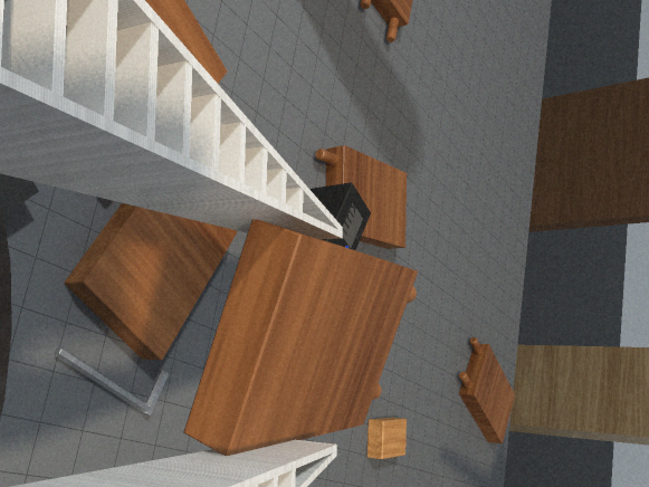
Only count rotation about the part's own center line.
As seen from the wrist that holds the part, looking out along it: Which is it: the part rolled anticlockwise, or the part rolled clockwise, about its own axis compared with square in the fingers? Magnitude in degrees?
19° clockwise
